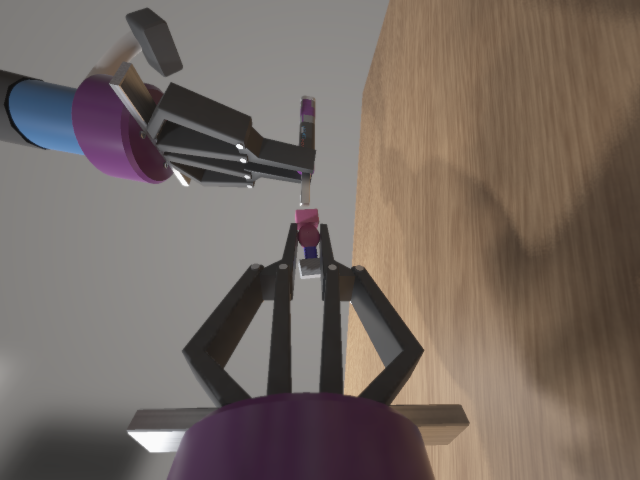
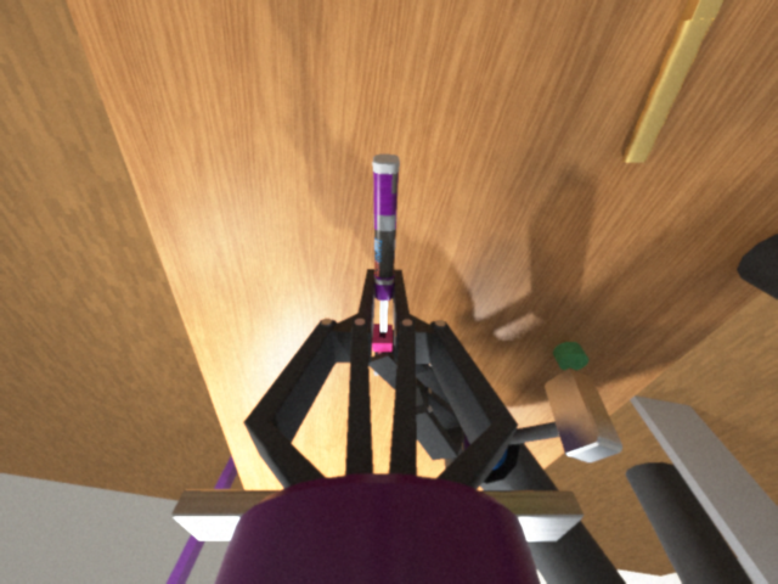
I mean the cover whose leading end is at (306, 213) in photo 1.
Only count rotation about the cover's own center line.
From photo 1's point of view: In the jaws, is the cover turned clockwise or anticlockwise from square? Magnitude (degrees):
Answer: 5 degrees clockwise

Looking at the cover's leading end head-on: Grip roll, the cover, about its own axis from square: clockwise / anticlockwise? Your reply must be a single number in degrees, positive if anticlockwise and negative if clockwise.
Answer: 5

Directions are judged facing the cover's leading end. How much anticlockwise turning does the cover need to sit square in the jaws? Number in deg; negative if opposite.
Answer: -5
